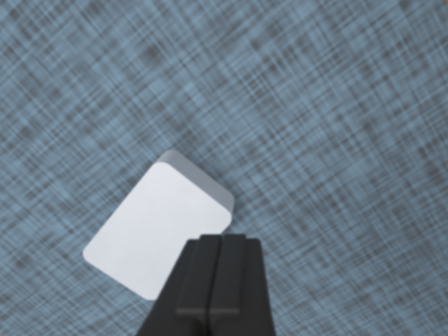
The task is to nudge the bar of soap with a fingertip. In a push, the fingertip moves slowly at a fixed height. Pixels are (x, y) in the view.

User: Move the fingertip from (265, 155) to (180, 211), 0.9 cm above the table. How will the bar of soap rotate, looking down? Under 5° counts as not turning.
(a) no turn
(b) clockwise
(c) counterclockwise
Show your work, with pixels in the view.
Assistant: In the view, it goes mostly left.
The center of mass is at (161, 226).
The push's line passes through the center of mass.
Pushing left, through the center of mass, slides it with almost no turn.
Answer: a
